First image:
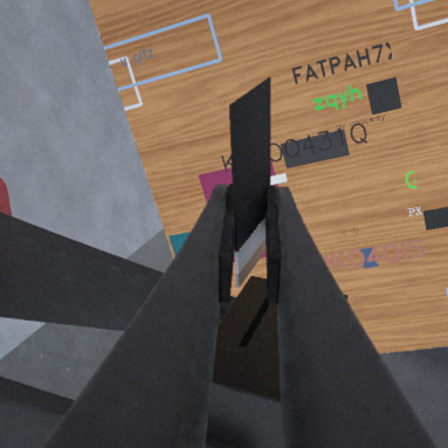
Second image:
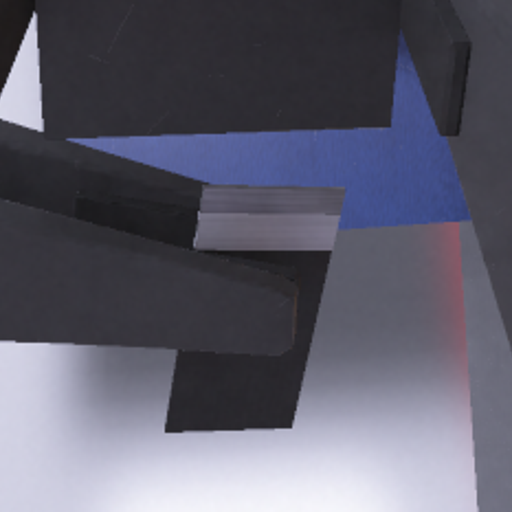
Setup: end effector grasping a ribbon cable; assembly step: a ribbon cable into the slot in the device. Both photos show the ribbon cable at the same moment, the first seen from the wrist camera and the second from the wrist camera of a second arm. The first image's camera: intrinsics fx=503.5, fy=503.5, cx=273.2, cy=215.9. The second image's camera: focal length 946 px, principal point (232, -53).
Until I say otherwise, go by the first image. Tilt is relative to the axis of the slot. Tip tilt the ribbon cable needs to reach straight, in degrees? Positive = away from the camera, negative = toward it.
-7°
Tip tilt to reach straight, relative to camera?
7° toward the camera.
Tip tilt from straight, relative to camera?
7° away from the camera.
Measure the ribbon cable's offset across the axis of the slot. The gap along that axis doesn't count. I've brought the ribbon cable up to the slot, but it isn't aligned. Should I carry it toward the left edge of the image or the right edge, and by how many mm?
The right edge, 1.0 mm
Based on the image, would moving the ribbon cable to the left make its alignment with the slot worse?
Yes
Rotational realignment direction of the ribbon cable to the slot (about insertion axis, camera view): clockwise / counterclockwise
counterclockwise
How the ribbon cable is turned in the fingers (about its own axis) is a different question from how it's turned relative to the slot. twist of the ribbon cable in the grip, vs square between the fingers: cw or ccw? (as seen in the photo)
cw
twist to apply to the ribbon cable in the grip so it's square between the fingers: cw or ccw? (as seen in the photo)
ccw
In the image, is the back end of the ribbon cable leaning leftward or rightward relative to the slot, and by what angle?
Leftward, 2°
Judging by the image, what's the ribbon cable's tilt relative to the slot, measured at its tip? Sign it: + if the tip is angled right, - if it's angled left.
2°
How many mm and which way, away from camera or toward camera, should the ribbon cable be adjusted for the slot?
6.7 mm toward the camera.
